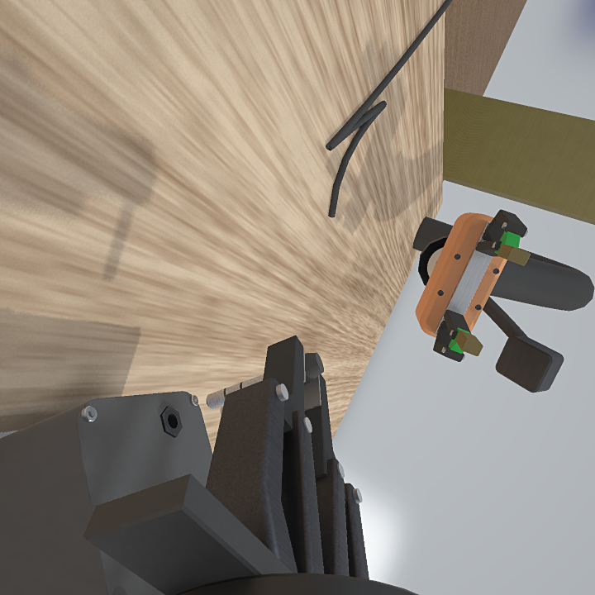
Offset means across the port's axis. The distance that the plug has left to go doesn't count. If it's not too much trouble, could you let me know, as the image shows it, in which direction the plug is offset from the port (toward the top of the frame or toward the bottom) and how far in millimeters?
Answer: Toward the top of the frame, 1.9 mm
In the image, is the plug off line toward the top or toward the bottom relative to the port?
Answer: Toward the top
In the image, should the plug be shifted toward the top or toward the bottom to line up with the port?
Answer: Toward the bottom
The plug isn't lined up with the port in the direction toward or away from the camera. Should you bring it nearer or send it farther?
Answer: Farther
